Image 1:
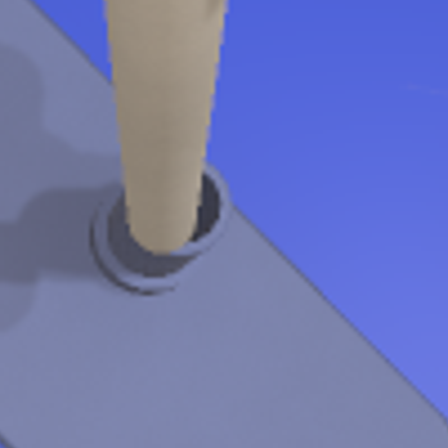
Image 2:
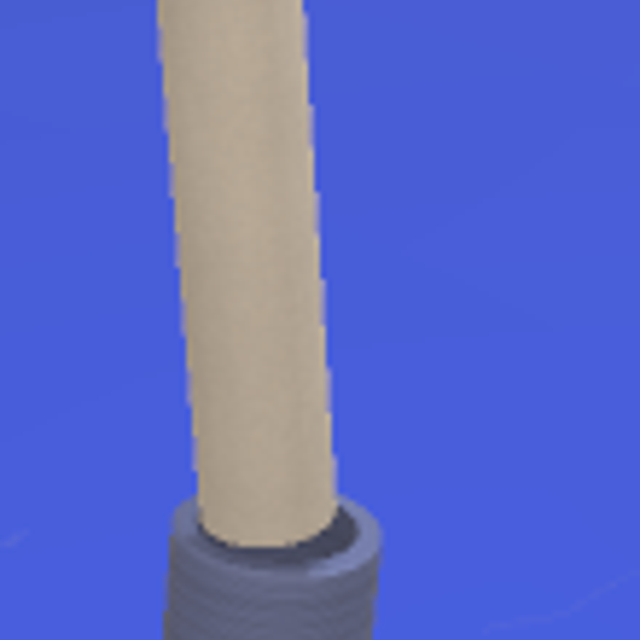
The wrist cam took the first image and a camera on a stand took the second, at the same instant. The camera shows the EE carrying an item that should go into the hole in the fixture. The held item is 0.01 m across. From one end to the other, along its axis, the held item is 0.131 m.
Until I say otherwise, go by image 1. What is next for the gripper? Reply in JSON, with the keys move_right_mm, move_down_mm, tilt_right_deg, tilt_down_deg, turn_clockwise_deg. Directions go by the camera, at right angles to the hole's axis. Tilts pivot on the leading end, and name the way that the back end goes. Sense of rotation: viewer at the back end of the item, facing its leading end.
{"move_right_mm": 3.5, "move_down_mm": -3.3, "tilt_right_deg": 10, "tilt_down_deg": 0, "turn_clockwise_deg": 0}
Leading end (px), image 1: (162, 219)
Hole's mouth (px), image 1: (181, 203)
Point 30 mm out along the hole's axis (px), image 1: (222, 162)
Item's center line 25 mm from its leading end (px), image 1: (162, 186)
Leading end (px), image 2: (268, 510)
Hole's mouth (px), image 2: (277, 525)
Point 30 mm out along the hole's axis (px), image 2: (309, 159)
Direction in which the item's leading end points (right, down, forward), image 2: [-0.01, 0.86, 0.51]
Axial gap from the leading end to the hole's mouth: 4 mm
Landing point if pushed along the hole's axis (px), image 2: (264, 553)
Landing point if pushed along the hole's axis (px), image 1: (158, 223)

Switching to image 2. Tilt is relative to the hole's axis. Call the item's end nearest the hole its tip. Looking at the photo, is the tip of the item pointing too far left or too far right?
It's pointing too far right.

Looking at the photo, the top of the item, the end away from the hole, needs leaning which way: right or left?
right
